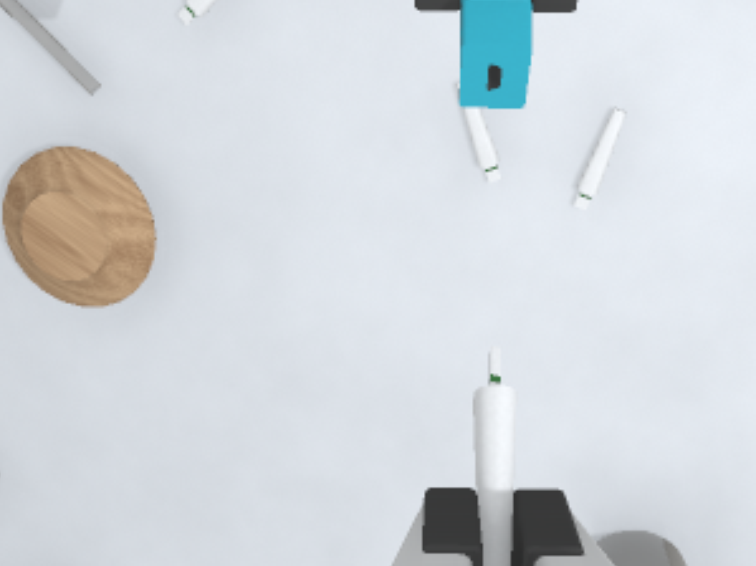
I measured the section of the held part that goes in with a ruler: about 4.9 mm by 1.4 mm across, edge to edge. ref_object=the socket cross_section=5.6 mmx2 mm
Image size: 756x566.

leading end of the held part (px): (494, 353)
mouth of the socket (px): (494, 77)
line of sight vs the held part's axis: 65°
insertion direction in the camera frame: [0.02, -0.96, 0.28]
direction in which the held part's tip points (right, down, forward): [0.02, -0.96, 0.28]
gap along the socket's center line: 44 mm
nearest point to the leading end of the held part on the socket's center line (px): (494, 353)
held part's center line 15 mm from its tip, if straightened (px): (494, 459)
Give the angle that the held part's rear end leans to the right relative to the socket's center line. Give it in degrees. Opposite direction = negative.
0
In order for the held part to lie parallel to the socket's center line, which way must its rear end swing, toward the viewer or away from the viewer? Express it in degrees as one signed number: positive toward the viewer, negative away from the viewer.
0
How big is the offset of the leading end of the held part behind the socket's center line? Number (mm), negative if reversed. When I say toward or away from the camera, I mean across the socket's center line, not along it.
0
